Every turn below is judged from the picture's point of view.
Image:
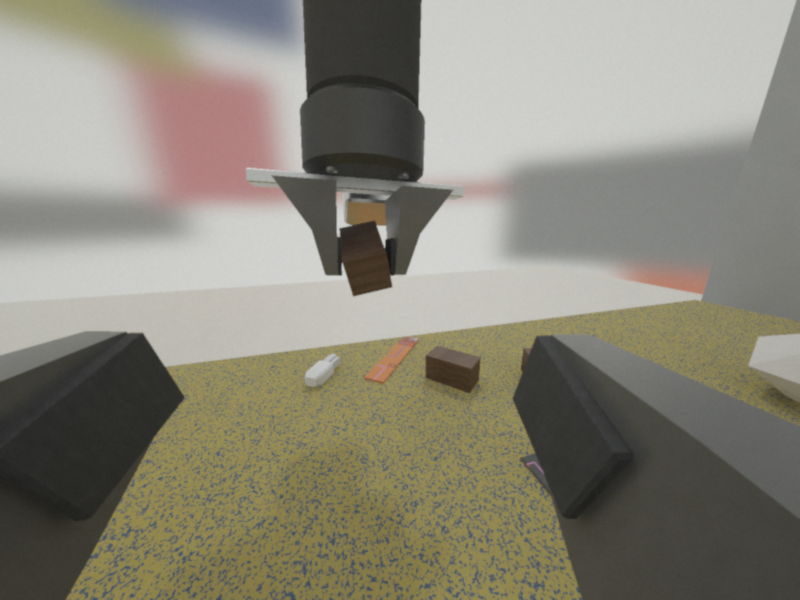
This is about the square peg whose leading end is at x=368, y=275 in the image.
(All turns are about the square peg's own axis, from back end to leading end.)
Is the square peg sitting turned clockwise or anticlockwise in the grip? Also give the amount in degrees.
anticlockwise, 15°
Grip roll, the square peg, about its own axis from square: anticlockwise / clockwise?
anticlockwise
